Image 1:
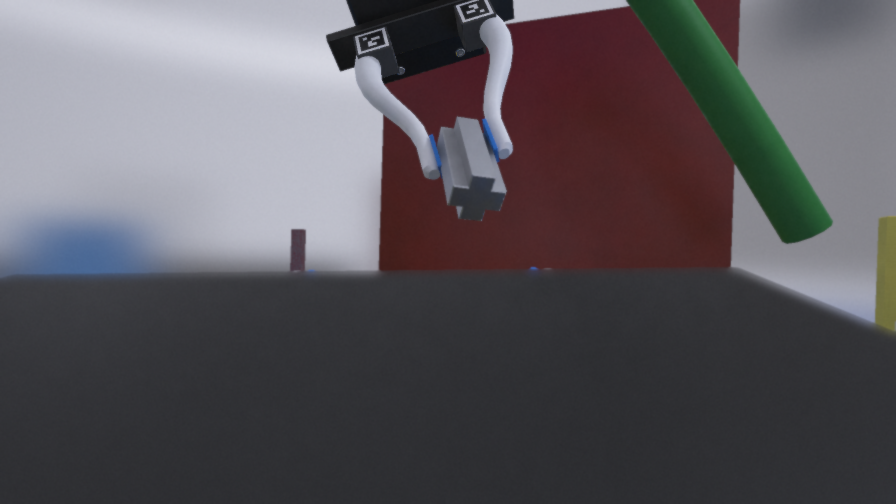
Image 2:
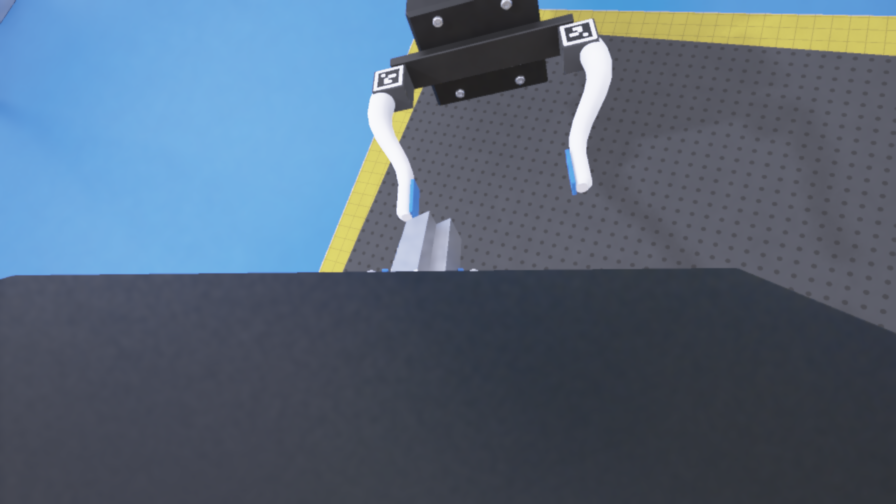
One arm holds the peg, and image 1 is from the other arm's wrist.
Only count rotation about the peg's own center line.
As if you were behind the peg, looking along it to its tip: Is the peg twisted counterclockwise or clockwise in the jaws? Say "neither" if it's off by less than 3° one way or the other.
counterclockwise
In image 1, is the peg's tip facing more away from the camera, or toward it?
toward
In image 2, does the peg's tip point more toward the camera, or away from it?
away
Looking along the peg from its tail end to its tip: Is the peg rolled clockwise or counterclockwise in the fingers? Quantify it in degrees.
counterclockwise, 26°
